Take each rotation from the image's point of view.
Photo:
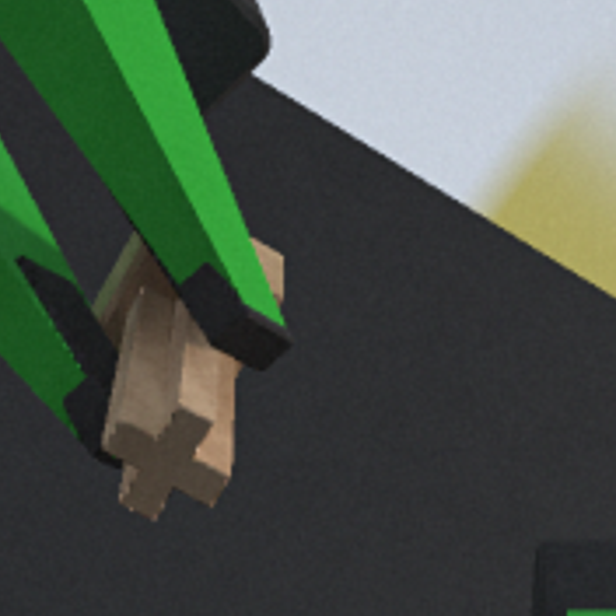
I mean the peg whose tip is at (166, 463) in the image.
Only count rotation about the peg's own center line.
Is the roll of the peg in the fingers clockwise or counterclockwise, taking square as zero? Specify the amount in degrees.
Counterclockwise, 15°
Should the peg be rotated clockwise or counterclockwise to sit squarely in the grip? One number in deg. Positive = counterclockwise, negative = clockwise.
-15
